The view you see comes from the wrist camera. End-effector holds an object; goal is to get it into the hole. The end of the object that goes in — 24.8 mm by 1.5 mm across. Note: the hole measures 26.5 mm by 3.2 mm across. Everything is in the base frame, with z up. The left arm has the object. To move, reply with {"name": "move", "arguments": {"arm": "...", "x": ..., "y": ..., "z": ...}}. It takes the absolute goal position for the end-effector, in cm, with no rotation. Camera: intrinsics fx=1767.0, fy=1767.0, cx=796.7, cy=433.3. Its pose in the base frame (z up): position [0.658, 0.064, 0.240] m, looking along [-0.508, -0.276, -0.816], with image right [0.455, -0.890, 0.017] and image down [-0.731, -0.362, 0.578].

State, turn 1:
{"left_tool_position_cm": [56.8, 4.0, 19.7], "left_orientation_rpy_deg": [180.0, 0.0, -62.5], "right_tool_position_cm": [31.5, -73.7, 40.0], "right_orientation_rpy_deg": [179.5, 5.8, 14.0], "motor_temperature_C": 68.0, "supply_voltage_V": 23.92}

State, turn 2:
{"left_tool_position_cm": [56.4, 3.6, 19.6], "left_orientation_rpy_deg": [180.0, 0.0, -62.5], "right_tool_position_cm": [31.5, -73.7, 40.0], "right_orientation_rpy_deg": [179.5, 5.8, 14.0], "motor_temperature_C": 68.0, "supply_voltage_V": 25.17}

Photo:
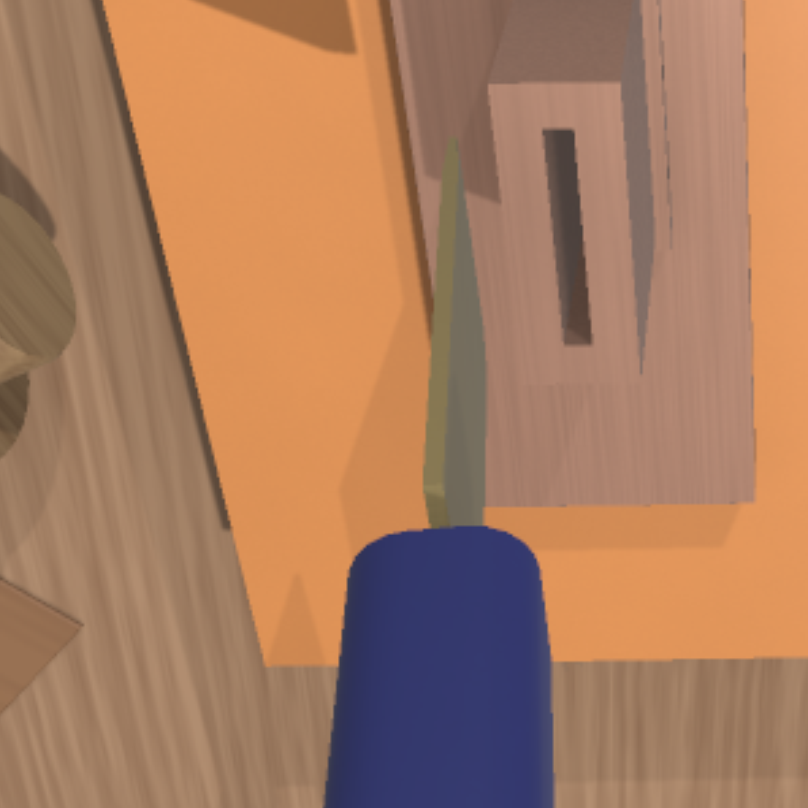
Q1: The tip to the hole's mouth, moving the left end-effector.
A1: {"name": "move", "arguments": {"arm": "left", "x": 56.5, "y": 2.6, "z": 19.0}}

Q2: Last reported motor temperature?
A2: 68.0 C

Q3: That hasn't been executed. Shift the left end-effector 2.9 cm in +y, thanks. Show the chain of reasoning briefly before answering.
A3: Now at [56.4, 3.6, 19.6]
Move by [0.0, 2.9, 0.0]
x: 56.4 + 0.0 = 56.4
y: 3.6 + 2.9 = 6.5
z: 19.6 + 0.0 = 19.6
=> {"name": "move", "arguments": {"arm": "left", "x": 56.4, "y": 6.5, "z": 19.6}}
